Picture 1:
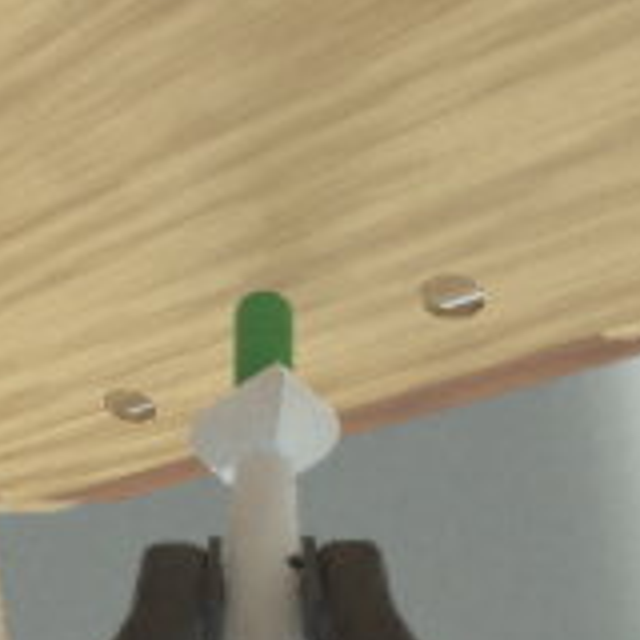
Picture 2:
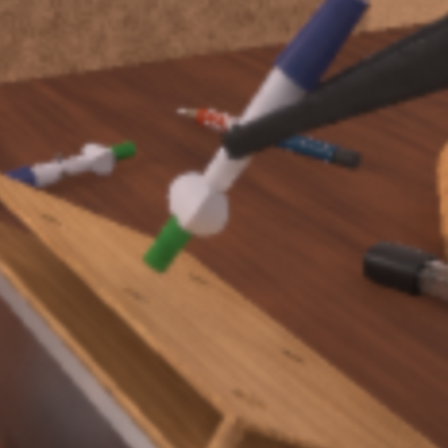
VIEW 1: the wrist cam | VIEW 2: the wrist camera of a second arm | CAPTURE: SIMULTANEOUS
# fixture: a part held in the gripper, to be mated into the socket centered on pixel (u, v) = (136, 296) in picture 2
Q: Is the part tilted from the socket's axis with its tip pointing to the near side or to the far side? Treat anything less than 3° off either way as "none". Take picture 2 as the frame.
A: far side

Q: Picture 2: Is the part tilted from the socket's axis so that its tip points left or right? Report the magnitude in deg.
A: left, 9°

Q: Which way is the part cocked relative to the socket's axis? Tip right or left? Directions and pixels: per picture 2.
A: left

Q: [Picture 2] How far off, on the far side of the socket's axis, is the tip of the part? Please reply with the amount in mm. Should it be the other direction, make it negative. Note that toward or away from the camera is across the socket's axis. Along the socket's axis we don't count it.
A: 22

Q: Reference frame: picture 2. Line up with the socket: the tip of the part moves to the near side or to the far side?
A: near side
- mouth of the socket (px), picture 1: [450, 297]
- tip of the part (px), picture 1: [263, 312]
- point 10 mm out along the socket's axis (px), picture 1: [440, 361]
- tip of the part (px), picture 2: [153, 265]
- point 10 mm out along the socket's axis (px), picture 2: [155, 260]
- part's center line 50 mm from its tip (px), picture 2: [269, 109]
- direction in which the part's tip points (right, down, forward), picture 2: [-0.54, 0.71, 0.44]
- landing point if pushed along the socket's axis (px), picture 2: [144, 283]
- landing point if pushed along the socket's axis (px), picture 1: [271, 279]
